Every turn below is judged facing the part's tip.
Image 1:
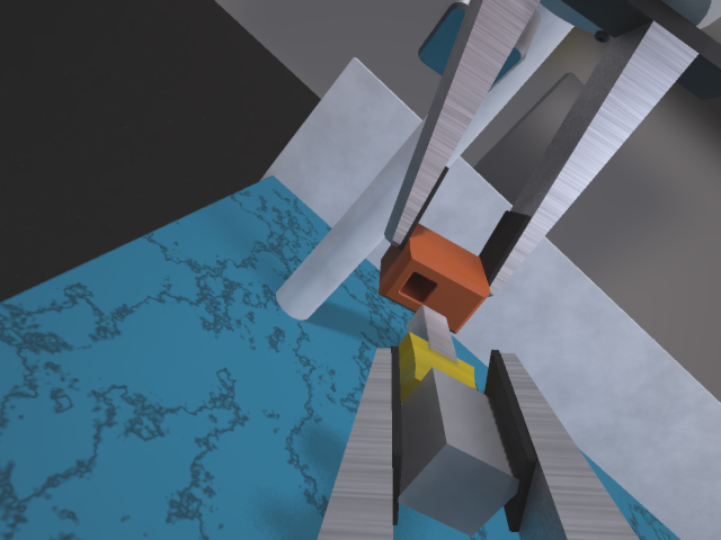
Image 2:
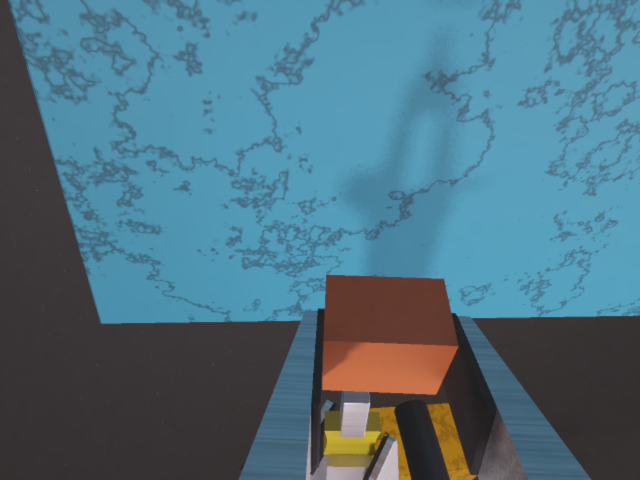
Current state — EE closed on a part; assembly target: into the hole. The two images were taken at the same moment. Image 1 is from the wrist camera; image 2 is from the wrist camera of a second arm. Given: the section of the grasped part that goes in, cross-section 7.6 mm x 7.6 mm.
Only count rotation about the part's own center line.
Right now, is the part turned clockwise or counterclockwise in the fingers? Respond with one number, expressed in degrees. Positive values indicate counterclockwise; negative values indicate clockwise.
30
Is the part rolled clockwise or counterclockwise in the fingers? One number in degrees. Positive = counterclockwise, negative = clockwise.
30
